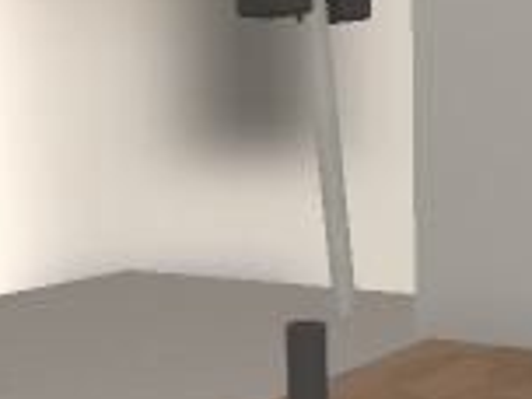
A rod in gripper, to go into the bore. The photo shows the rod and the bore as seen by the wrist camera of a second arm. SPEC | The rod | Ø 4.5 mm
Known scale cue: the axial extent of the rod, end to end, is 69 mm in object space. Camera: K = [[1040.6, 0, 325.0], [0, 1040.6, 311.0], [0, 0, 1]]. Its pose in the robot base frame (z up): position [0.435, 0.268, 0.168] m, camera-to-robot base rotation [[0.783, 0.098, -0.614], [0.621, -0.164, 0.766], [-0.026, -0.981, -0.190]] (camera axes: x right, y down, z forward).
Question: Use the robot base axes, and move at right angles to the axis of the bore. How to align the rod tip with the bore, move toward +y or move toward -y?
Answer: -y
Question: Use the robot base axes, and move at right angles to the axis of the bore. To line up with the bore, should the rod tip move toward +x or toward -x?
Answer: -x
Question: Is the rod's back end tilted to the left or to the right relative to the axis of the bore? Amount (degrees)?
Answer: 5 deg left
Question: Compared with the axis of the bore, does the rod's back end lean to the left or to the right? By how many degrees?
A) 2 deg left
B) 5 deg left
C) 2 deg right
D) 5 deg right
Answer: B
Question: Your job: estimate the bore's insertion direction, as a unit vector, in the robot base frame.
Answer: [0.00, 0.00, -1.00]
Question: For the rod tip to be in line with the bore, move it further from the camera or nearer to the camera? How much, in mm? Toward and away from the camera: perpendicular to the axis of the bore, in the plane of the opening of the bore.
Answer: Hard to tell from this view: somewhere between 6.0 mm nearer and 9.0 mm further. A closer look or another angle would help.
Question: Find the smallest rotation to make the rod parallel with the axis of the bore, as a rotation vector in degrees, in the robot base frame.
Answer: [-6, 1, 0]
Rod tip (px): (346, 320)
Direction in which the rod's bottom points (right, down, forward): [0.10, 0.96, 0.25]
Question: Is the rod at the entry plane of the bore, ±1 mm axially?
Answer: Yes
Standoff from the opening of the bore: 0.2 mm
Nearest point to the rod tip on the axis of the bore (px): (305, 322)
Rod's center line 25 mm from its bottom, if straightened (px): (343, 188)
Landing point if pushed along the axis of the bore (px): (346, 321)
